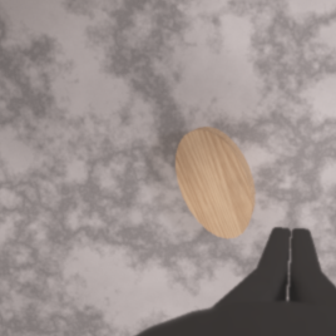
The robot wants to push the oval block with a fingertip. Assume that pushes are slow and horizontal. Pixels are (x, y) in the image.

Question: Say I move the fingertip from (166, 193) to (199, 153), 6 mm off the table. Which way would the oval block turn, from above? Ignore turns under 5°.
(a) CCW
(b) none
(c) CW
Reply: c

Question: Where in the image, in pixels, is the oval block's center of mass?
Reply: (217, 181)

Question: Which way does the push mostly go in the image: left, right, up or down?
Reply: up
